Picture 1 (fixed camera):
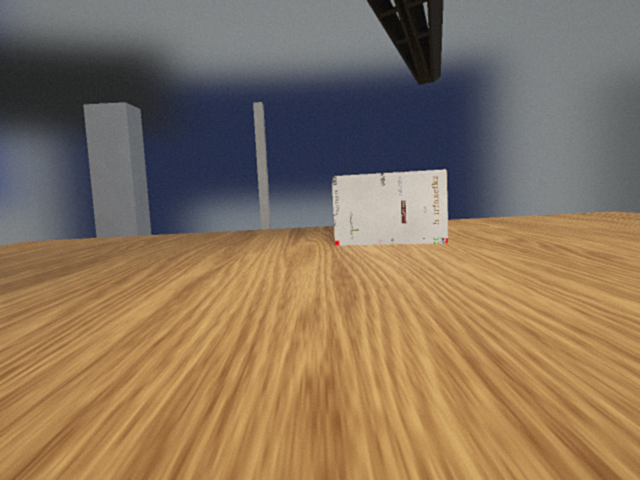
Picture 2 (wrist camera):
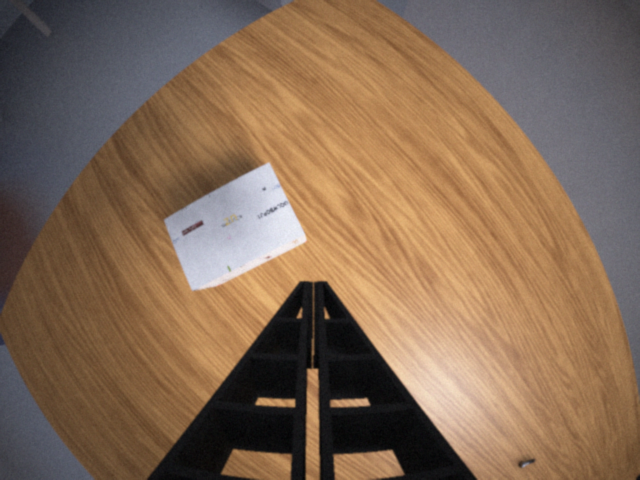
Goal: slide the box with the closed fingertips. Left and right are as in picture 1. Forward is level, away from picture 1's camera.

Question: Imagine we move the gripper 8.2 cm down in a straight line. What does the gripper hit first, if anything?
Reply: Nothing
